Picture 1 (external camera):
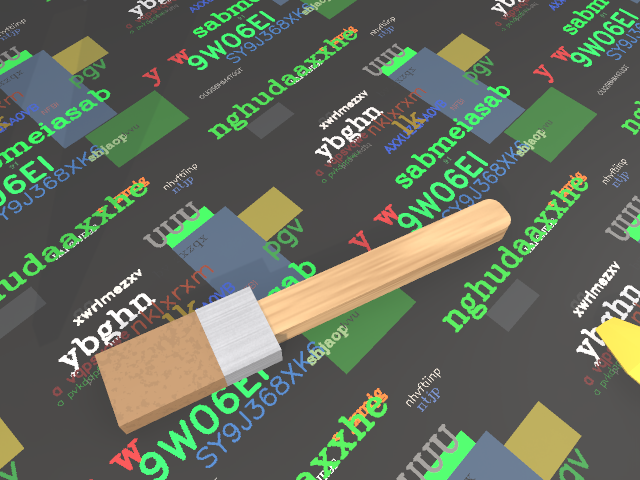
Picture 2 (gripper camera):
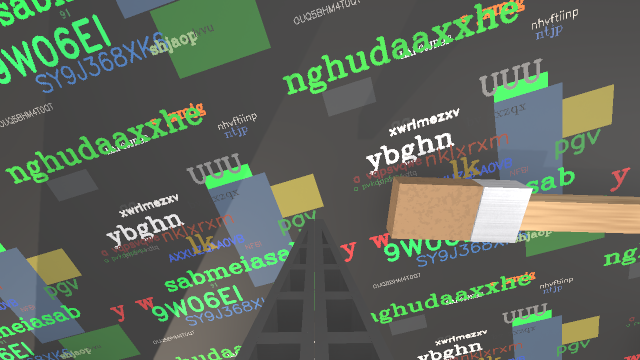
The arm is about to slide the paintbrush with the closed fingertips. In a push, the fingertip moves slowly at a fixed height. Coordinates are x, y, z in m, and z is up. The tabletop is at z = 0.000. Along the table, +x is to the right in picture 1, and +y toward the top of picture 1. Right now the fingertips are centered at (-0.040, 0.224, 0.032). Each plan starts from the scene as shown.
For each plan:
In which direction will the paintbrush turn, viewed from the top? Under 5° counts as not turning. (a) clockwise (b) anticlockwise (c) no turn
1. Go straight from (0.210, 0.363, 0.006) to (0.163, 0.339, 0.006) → c
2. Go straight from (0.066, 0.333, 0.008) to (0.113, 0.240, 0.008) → a
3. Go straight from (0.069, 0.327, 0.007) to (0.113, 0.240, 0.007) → a
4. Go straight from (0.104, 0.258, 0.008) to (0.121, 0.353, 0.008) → b
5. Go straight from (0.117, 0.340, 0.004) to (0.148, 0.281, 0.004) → a
